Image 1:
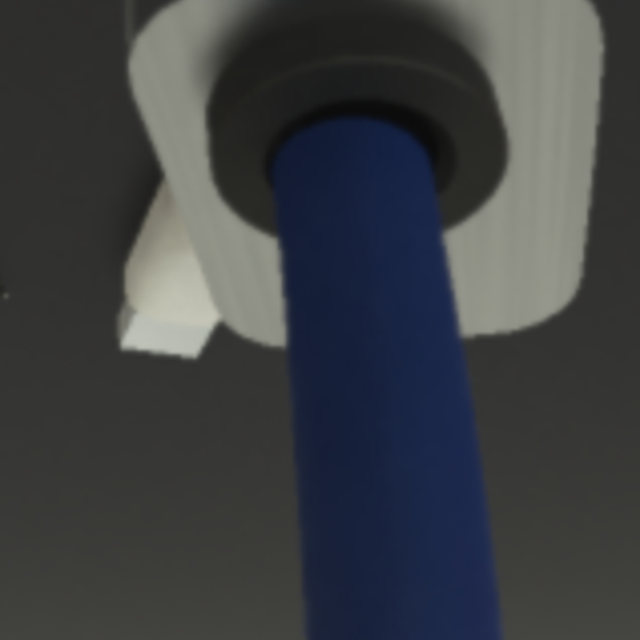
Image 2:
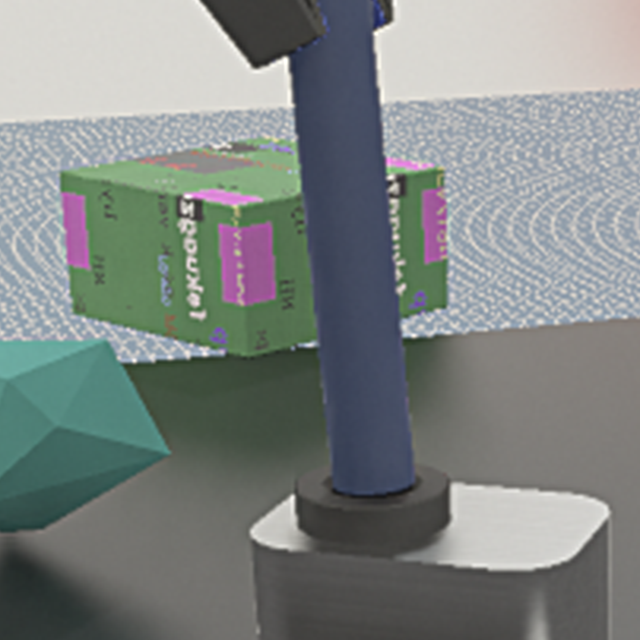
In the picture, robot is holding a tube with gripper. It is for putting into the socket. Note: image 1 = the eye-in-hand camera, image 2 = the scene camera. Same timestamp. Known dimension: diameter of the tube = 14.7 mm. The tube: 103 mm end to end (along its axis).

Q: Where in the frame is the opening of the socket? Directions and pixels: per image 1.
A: (360, 164)
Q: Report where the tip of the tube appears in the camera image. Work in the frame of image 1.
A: (351, 174)
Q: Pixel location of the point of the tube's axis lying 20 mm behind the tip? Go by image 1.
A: (372, 325)
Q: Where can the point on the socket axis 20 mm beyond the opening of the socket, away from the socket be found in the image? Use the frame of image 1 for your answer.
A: (386, 322)
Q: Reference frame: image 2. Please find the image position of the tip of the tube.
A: (374, 481)
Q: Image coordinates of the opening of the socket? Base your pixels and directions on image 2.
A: (372, 482)
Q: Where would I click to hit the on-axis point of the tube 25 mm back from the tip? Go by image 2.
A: (360, 344)
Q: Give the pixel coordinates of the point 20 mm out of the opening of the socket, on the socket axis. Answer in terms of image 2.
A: (368, 373)
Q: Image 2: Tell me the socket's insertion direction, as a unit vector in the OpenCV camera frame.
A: [-0.01, 0.92, 0.40]
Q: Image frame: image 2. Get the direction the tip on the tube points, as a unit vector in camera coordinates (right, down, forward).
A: [0.04, 0.92, 0.40]
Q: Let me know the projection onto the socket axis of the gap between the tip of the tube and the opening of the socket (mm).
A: 0.5 mm
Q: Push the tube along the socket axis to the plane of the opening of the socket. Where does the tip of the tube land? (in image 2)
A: (374, 484)
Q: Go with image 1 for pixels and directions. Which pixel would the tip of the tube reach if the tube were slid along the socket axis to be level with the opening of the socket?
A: (350, 170)
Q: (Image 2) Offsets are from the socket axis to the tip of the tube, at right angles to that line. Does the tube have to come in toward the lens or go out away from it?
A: out
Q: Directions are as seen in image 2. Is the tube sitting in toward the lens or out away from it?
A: in
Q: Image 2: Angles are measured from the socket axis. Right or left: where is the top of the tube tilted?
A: left
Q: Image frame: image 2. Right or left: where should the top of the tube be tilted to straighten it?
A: right
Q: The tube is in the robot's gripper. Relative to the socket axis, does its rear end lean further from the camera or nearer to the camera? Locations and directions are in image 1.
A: Nearer
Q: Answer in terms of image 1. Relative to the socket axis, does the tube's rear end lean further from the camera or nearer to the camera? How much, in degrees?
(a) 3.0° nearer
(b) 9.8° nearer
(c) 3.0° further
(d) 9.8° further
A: a
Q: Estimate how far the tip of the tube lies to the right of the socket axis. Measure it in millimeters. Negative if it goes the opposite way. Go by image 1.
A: -1.0
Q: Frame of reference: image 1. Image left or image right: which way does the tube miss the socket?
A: Image left
